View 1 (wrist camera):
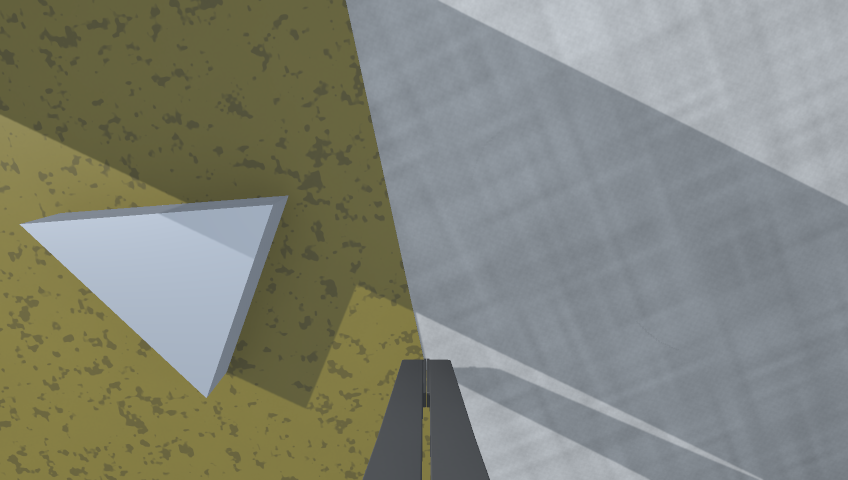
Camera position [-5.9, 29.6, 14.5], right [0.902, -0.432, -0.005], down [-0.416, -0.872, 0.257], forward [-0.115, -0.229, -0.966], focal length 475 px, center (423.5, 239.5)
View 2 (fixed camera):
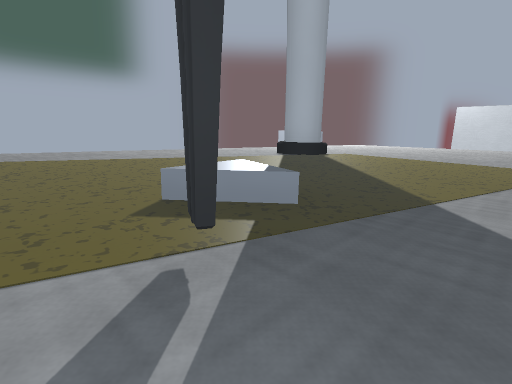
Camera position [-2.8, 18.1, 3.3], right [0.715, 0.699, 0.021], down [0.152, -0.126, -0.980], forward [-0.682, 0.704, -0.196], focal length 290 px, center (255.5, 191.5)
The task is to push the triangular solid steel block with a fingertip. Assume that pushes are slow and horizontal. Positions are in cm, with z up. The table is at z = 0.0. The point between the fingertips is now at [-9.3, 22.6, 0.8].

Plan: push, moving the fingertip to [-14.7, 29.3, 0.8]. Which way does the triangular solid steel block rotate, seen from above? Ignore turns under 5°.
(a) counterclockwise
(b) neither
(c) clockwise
a
